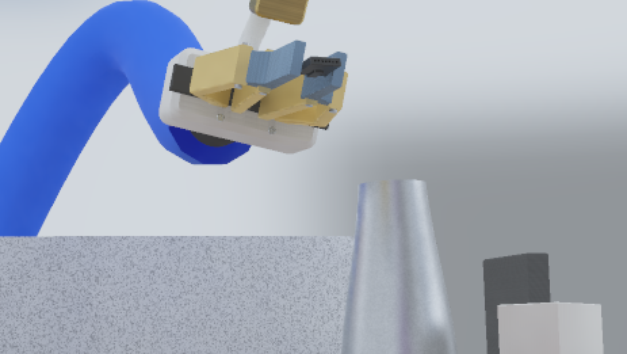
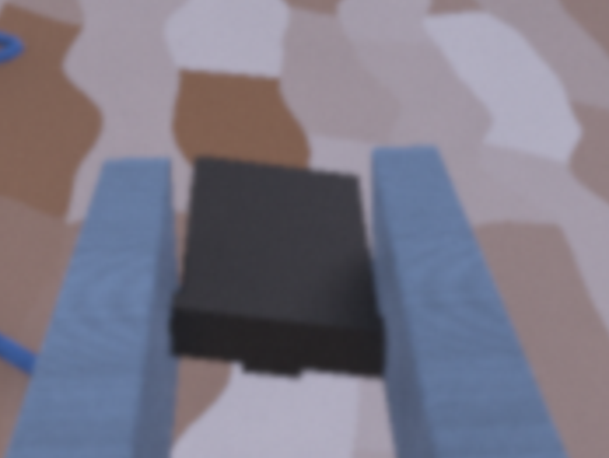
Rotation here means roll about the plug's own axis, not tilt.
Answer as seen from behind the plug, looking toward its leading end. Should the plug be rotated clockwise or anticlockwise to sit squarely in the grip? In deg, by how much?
Anticlockwise, 11 deg

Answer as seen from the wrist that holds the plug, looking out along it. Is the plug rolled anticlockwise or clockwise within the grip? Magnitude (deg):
Clockwise, 11 deg

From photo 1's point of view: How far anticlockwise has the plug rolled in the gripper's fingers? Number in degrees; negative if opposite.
11

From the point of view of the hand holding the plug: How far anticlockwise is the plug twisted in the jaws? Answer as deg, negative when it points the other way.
-11
